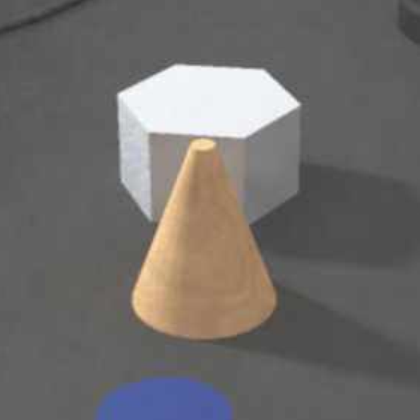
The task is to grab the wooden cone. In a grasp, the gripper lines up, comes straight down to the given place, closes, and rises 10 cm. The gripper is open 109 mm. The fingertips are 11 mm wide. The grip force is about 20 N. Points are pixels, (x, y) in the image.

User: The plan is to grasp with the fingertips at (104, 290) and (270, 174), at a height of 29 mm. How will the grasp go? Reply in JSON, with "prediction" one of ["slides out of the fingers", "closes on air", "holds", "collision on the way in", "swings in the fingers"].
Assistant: {"prediction": "holds"}
